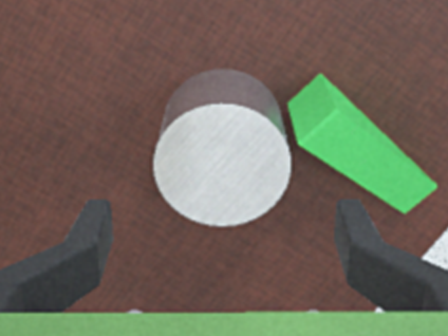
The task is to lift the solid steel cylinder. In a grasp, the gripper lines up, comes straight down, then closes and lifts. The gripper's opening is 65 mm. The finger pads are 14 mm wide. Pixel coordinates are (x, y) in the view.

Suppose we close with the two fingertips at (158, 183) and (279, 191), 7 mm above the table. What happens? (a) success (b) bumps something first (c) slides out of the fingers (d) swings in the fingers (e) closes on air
c
